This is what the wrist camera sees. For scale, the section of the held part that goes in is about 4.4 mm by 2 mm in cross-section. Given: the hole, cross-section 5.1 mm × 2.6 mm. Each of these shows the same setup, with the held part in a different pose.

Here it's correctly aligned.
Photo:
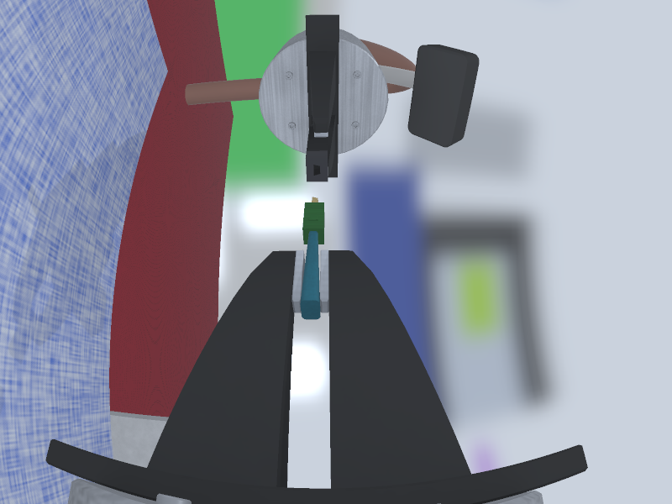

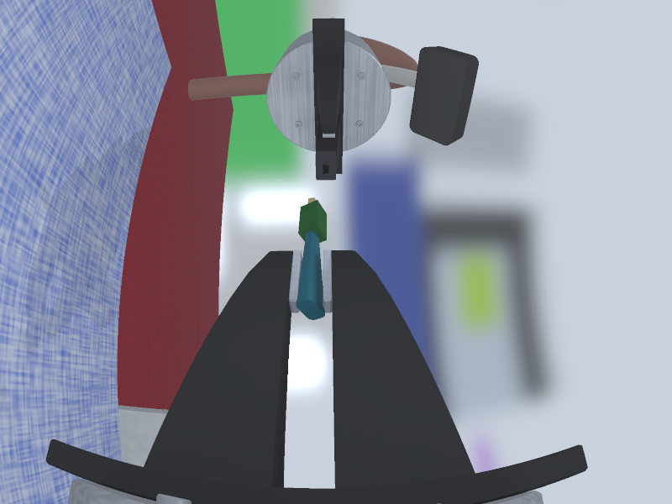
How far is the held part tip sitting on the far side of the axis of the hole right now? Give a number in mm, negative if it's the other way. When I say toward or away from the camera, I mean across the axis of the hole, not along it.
-5

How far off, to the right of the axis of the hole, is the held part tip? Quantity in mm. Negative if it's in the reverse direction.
-4
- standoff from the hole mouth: 30 mm

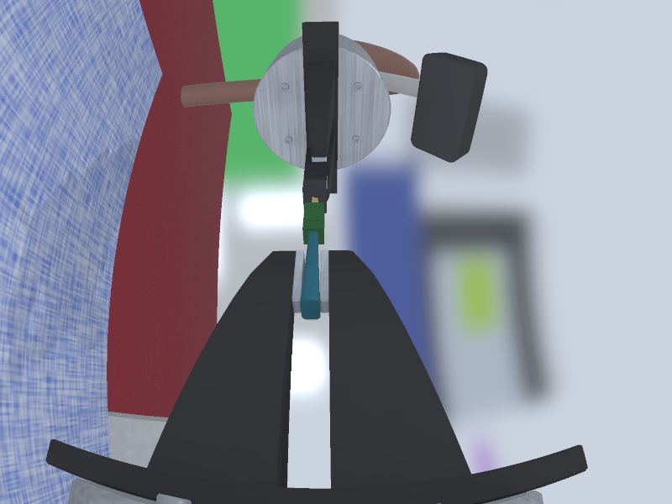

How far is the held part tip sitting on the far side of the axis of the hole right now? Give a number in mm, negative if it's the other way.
-4

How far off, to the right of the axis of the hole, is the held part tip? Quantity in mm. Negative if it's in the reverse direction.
0
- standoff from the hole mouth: 5 mm

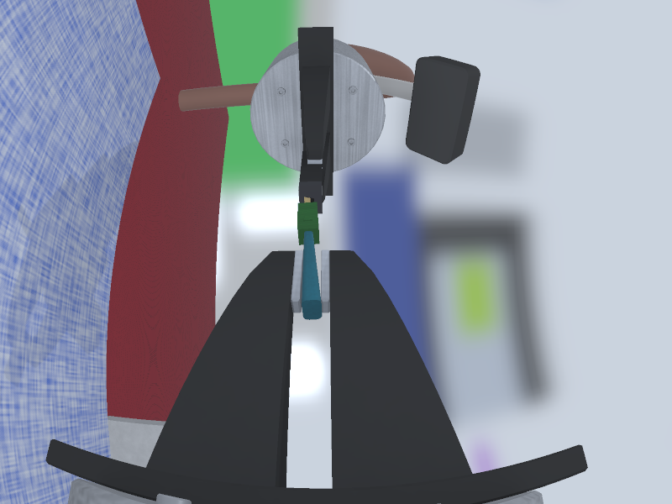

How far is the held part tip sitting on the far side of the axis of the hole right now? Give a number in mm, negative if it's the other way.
-6

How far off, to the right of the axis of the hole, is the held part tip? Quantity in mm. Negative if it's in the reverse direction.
-1
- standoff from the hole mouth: 8 mm

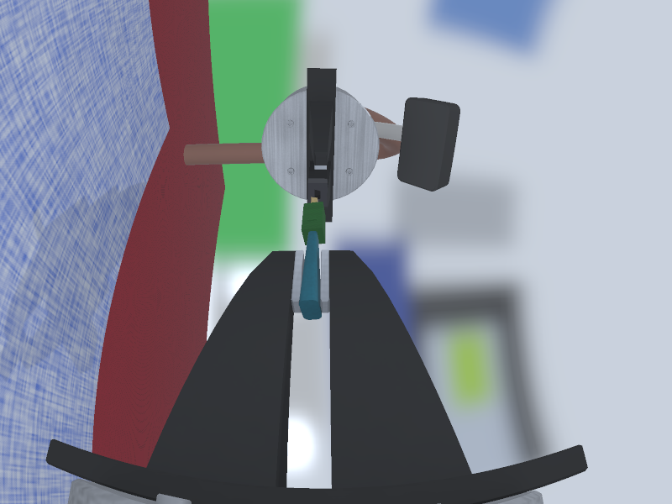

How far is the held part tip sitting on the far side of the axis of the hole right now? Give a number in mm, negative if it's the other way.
-10

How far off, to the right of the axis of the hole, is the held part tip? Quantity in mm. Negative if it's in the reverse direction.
-1
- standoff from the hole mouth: 30 mm

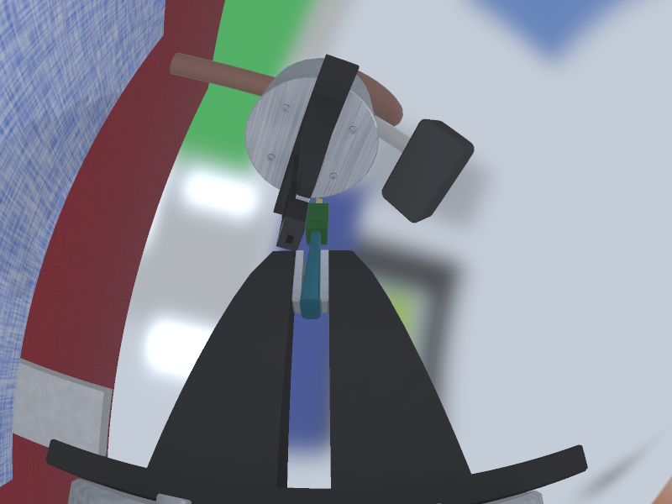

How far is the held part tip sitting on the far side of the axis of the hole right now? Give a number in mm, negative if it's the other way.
-20

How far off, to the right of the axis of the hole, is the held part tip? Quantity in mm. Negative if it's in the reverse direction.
+9
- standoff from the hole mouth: 1 mm

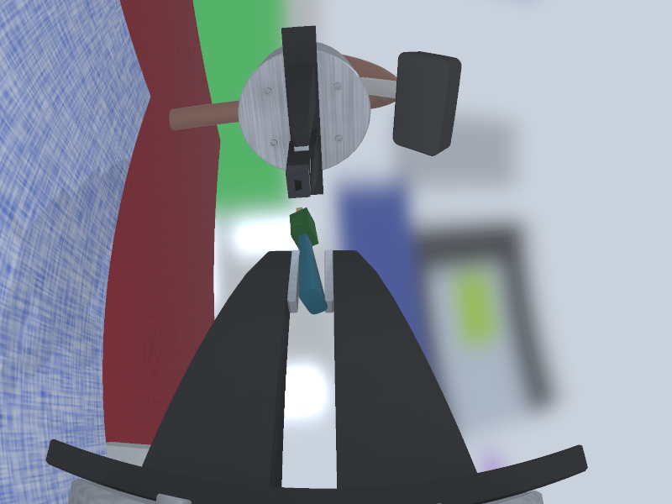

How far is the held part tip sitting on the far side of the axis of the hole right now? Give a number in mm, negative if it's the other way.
+4

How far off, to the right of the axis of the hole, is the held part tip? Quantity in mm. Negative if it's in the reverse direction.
+1
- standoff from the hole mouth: 12 mm

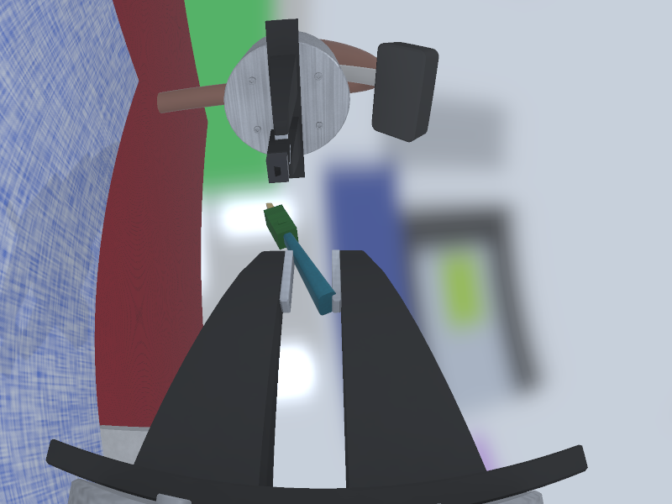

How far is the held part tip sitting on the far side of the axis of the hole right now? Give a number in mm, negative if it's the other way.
-2

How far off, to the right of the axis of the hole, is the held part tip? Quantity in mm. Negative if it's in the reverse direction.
-2
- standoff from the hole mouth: 28 mm
